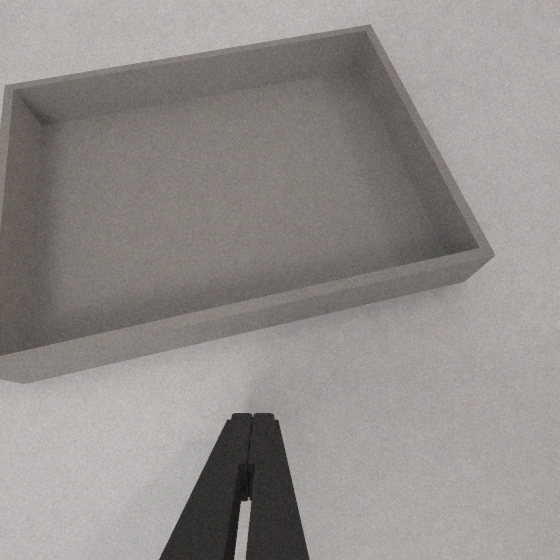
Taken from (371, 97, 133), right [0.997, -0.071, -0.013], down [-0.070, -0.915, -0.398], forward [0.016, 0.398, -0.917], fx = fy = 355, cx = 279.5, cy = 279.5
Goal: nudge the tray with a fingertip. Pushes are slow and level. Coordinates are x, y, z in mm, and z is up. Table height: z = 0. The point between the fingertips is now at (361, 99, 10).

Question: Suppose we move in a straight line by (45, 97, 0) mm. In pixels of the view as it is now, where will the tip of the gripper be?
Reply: (348, 179)

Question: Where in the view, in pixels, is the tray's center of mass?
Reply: (224, 186)

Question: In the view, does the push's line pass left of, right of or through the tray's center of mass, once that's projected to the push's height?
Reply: Right of it

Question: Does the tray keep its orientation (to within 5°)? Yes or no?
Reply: No
